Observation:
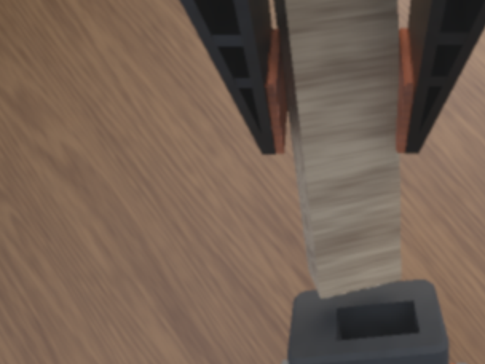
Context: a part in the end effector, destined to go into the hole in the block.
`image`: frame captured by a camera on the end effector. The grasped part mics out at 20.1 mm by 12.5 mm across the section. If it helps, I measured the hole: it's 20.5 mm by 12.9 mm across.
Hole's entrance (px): (376, 319)
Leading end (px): (353, 278)
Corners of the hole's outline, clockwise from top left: (336, 307), (413, 300), (420, 333), (336, 340)
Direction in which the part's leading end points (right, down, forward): [0.08, 0.83, 0.56]
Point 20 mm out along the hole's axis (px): (369, 253)
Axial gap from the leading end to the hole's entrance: 1.08 cm
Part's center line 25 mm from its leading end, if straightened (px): (341, 187)
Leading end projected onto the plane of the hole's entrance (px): (358, 312)

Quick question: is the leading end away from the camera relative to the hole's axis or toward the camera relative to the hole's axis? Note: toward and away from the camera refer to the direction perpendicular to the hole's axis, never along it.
Away

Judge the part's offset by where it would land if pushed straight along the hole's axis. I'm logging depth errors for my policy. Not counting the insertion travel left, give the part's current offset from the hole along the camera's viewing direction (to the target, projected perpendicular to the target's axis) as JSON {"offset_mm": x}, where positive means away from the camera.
{"offset_mm": 4.0}

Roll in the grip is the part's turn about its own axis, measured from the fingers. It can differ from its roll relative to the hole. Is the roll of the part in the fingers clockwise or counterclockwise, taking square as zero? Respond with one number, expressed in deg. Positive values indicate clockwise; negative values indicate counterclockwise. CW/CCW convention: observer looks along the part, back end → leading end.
-16.2

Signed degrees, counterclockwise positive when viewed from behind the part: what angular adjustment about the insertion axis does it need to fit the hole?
-16.1

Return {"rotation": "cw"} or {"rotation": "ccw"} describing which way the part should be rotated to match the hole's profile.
{"rotation": "cw"}

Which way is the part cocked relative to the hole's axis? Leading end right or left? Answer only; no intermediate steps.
Left

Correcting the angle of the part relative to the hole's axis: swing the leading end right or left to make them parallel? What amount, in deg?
2.9 deg right

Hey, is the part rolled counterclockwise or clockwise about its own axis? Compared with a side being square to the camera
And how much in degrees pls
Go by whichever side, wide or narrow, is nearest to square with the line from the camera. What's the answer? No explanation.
15.1 deg counterclockwise
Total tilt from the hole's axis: 2.9 deg
